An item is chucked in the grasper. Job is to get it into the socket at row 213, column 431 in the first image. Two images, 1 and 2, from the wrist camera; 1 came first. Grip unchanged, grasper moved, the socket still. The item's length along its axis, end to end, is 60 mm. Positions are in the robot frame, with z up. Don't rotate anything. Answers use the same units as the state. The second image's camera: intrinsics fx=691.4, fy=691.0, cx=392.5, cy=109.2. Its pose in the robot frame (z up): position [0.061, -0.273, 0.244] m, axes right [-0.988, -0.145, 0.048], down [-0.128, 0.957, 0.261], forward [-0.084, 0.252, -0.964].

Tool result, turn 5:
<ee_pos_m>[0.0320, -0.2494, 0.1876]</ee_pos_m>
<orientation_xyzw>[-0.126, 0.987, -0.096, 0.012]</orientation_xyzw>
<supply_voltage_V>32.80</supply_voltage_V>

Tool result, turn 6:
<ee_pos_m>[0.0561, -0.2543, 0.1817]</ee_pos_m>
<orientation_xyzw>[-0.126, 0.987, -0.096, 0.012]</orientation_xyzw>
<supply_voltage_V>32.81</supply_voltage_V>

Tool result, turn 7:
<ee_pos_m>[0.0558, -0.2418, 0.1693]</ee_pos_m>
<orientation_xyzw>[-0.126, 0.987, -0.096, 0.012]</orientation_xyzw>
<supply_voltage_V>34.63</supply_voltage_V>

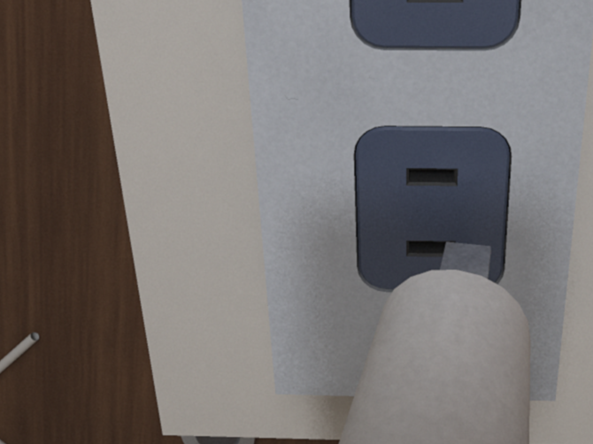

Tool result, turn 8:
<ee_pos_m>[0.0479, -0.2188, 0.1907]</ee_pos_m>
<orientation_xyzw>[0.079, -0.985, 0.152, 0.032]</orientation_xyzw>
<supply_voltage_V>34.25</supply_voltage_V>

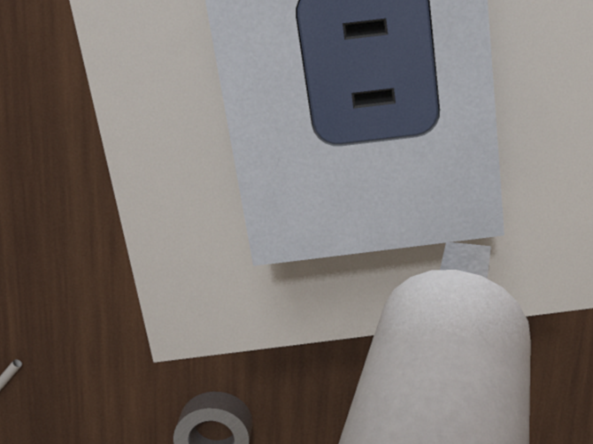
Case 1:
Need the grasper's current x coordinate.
0.0479
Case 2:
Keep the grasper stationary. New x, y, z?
[0.0479, -0.2188, 0.1907]
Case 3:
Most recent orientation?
[0.079, -0.985, 0.152, 0.032]
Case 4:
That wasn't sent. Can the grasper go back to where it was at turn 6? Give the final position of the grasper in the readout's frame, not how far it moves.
[0.0561, -0.2543, 0.1817]
